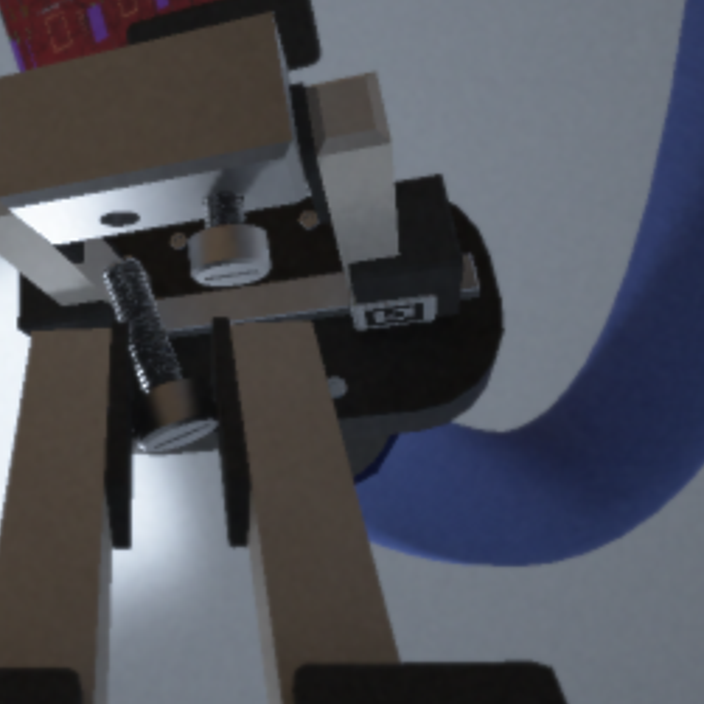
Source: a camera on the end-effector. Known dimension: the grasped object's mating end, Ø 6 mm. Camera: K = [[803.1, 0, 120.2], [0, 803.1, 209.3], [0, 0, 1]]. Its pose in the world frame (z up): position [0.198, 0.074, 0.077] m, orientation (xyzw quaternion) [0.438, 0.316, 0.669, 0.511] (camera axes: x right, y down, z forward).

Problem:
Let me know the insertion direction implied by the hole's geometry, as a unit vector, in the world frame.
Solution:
[0.73, 0.19, -0.66]

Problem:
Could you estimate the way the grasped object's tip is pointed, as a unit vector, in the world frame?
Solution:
[0.81, -0.08, -0.59]

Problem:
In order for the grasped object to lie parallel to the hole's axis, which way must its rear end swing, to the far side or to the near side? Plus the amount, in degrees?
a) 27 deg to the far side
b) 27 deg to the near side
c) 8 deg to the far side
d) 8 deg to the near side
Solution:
c

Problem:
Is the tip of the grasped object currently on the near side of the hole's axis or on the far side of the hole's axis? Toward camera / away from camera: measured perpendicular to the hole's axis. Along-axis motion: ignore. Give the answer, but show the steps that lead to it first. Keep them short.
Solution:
Tip at [121, 268], hole at [119, 219]
Gap along the axis ≈ 9.2 mm
Pushed straight in, it lands at [117, 210]
Its miss has a component of 9.1 px to the near side
Scale that way ≈ 2.48 px/mm
Offset = 9.1 / 2.48 = 3.7 mm
Answer: near side

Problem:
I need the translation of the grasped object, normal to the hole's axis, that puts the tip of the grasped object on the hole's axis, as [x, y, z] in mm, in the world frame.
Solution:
[2.5, -0.1, 2.7]

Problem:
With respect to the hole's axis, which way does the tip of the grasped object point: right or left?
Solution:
left

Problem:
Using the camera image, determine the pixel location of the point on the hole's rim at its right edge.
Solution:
[140, 217]

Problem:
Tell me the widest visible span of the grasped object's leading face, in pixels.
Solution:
39 px

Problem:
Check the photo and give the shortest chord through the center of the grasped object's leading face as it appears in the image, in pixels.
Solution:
17 px

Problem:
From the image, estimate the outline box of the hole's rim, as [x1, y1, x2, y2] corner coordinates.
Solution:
[99, 211, 140, 226]

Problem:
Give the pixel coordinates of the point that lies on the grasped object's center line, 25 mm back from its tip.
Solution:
[179, 431]

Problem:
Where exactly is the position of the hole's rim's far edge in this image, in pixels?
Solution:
[120, 226]

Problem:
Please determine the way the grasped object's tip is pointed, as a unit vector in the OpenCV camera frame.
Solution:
[-0.31, -0.82, 0.49]

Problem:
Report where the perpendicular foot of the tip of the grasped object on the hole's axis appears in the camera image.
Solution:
[123, 276]

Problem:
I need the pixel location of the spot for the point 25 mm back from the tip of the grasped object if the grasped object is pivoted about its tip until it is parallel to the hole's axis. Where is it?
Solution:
[131, 445]
